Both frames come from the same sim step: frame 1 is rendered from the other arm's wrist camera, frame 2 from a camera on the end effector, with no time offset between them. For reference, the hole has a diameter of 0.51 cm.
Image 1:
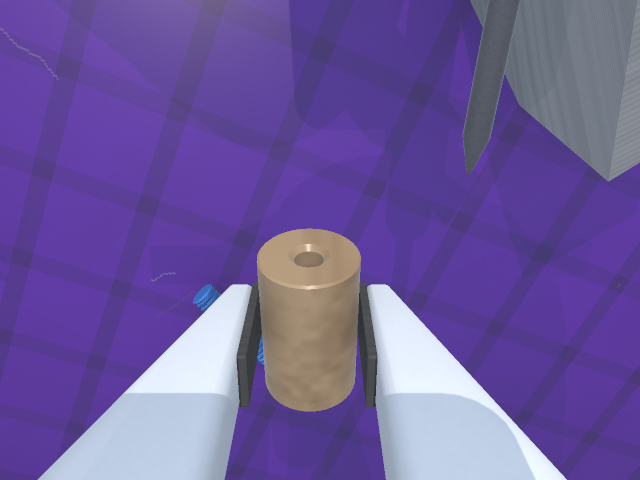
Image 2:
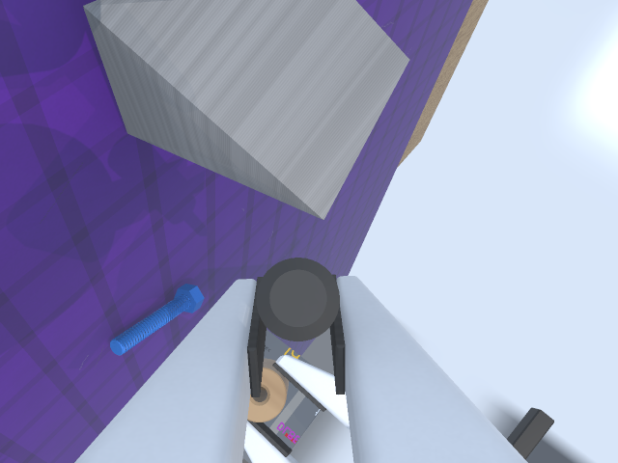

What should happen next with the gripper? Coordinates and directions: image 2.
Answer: Swing the held object's back end 3 degrees down in the image, pivoting on its tip. Move the held object 12 mm left and 26 mm down in the image. Then guide it straight in.
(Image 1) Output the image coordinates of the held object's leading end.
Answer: [468, 173]
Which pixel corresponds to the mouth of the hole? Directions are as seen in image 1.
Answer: [308, 255]
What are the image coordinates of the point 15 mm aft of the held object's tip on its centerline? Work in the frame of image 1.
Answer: [486, 88]
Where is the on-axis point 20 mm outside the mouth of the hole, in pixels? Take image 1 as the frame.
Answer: [307, 148]
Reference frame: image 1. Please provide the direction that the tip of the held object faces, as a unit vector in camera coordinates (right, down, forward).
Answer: [-0.05, 0.85, 0.53]
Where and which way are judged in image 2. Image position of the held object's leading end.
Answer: [295, 317]
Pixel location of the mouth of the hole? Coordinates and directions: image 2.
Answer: [259, 394]
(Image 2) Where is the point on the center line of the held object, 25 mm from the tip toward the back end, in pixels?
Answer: [296, 314]
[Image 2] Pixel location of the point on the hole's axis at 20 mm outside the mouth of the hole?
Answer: [254, 405]
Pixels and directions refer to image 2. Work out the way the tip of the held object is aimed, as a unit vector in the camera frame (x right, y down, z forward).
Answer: [-0.03, 0.18, 0.98]
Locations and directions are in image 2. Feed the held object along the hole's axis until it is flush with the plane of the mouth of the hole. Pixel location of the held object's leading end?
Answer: [296, 316]
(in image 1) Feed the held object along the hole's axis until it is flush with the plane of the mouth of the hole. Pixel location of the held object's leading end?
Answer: [459, 231]
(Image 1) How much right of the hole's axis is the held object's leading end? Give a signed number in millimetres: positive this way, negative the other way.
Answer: 26
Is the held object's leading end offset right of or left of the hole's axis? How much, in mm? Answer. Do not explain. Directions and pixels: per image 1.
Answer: 26 mm right
